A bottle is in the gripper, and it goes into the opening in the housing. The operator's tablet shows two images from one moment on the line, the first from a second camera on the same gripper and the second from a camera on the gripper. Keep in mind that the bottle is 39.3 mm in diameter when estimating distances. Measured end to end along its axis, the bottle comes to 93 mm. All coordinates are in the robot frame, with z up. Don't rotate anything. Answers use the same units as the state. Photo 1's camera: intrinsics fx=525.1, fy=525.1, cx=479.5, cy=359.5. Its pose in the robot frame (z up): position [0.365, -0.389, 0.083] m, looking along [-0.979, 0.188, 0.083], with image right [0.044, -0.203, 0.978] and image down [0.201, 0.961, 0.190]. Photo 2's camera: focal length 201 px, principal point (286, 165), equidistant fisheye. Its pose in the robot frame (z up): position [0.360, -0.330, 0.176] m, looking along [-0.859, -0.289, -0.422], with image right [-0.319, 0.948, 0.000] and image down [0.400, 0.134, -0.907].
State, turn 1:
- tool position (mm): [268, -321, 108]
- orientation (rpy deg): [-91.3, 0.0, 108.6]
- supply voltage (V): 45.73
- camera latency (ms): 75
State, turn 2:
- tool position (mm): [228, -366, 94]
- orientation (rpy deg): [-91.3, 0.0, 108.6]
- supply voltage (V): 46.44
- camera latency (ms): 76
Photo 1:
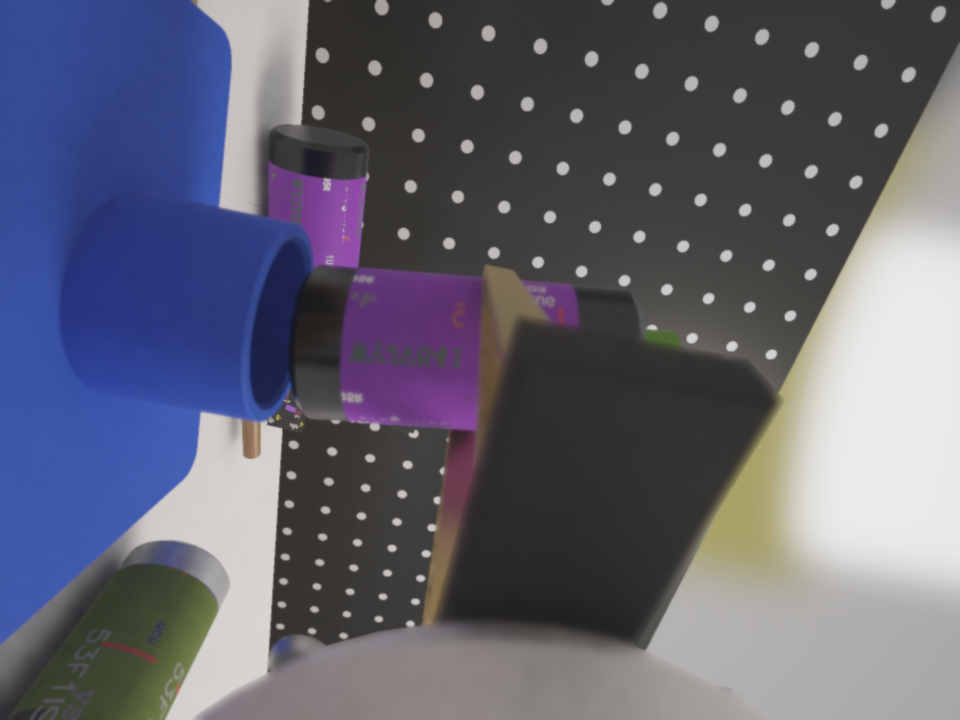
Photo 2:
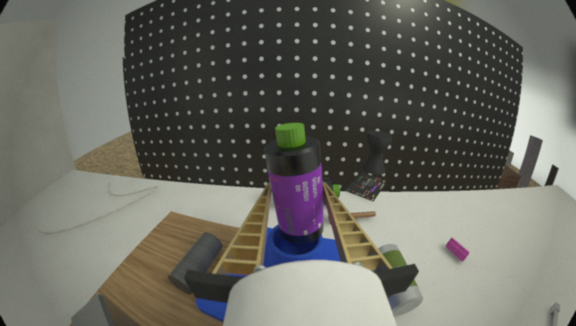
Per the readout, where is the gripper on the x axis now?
228
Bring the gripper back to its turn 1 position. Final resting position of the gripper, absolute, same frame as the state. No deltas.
[268, -321, 108]
